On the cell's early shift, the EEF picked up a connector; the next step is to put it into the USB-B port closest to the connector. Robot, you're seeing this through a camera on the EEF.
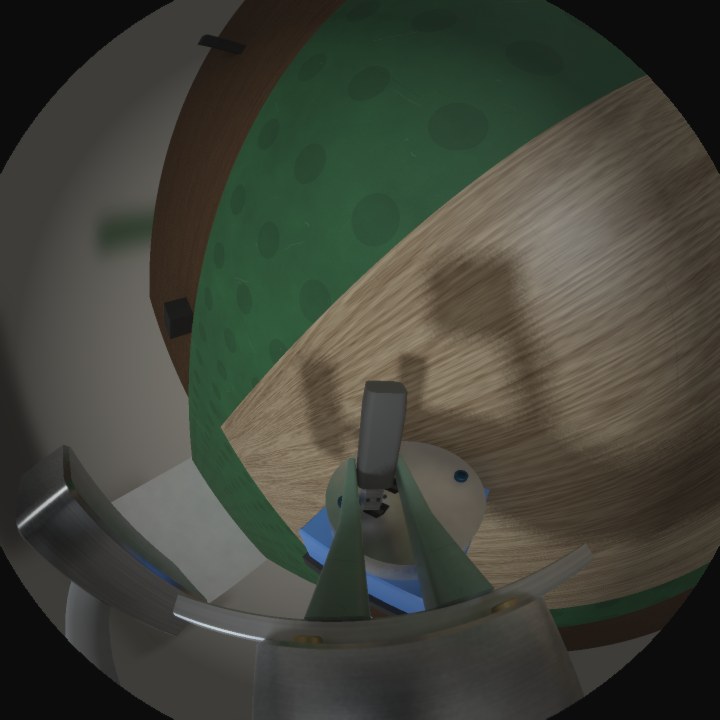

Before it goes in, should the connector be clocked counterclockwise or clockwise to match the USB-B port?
clockwise
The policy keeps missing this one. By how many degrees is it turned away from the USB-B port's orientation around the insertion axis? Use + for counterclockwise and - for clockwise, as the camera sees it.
39°
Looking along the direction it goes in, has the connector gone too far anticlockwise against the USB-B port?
Yes
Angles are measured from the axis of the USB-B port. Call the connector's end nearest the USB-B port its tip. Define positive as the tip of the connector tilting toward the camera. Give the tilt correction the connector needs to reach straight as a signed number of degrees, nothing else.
-6
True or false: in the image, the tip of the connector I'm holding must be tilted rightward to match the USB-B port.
True
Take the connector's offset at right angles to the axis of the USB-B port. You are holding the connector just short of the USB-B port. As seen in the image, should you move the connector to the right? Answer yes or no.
Yes
